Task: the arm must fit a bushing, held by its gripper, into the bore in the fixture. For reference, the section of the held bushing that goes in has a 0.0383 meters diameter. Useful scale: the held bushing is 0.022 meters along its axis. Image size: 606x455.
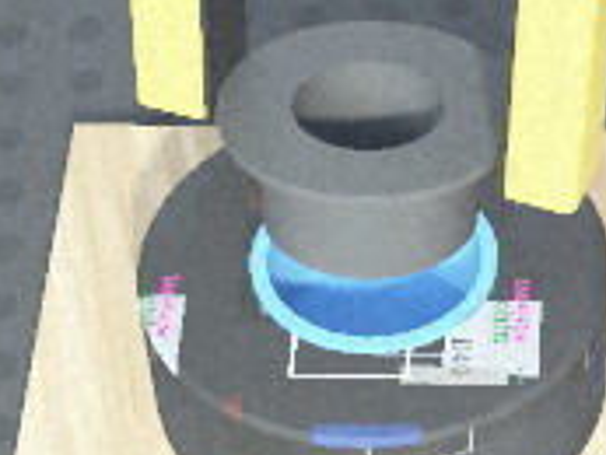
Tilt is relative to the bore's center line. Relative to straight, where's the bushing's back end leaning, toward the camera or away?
It's leaning away from the camera.
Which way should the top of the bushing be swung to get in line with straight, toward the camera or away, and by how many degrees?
Toward the camera, 8°
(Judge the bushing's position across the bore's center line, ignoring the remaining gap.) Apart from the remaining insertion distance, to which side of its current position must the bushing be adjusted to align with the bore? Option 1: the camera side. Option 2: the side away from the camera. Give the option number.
2
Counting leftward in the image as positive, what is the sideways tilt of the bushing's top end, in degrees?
-2°
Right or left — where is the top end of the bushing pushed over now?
It is pushed over to the right.
